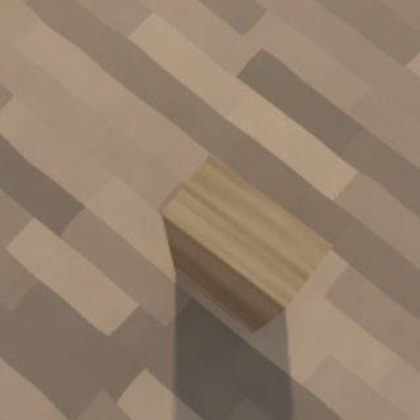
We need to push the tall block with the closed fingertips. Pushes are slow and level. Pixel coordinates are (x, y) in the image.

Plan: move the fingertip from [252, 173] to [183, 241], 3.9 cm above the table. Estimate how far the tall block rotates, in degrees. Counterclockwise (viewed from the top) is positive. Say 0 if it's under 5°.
34
